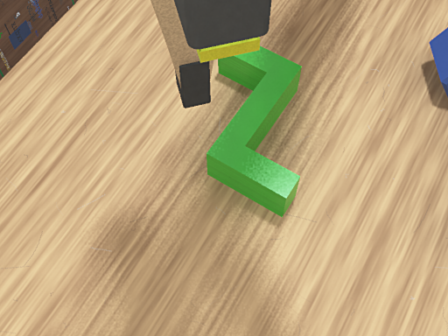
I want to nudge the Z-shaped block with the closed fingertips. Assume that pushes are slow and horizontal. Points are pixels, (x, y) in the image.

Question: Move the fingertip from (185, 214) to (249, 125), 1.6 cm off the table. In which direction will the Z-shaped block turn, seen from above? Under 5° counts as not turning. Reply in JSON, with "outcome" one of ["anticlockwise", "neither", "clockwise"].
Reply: {"outcome": "neither"}

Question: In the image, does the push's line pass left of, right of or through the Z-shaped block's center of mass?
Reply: Through it

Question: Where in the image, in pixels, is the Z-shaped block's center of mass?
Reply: (255, 119)

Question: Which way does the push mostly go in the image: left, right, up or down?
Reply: up
